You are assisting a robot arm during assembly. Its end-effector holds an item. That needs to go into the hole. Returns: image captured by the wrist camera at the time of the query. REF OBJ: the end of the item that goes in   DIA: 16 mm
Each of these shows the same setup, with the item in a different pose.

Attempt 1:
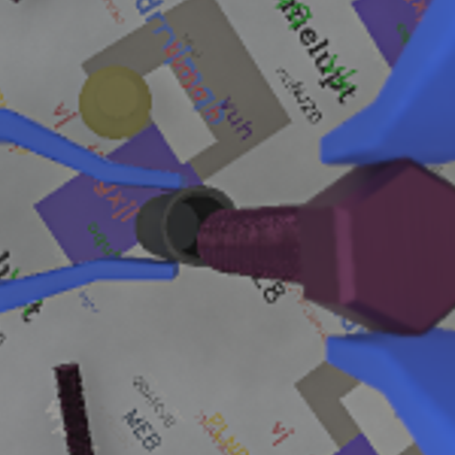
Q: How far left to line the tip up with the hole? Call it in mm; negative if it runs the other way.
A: +1.3
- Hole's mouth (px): [201, 226]
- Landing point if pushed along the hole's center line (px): [205, 239]

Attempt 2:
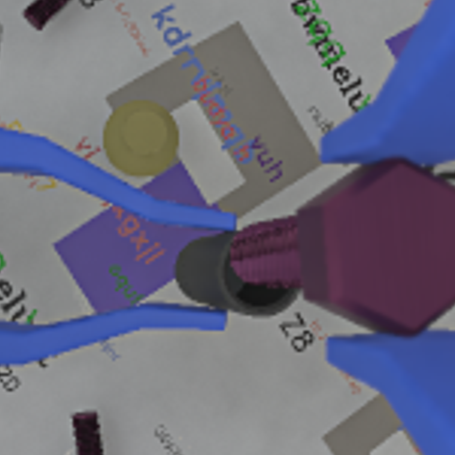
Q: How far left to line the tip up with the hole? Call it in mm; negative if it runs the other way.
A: -0.7
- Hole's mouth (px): [261, 272]
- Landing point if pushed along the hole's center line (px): [259, 254]

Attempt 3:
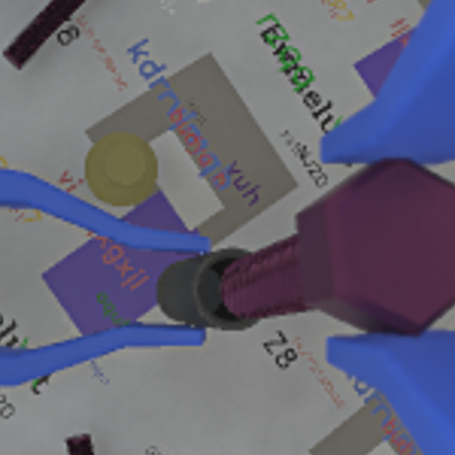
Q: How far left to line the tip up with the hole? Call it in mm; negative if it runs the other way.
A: -0.4
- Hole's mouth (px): [233, 289]
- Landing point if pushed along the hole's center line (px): [232, 289]
